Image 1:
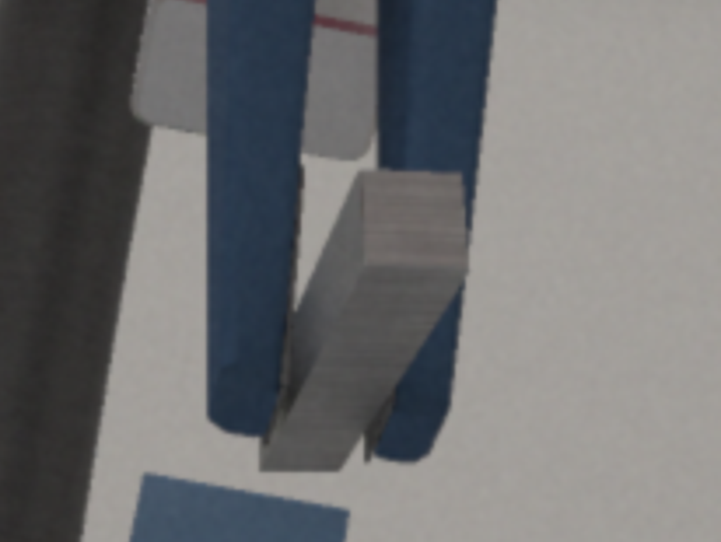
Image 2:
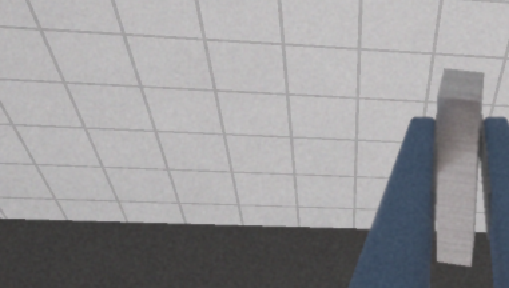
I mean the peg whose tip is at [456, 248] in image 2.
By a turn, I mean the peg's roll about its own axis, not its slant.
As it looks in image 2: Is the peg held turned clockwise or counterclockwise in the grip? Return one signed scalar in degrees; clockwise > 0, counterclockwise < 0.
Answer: +8.4

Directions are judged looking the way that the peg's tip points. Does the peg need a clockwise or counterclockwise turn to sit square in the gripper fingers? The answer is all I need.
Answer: Counterclockwise
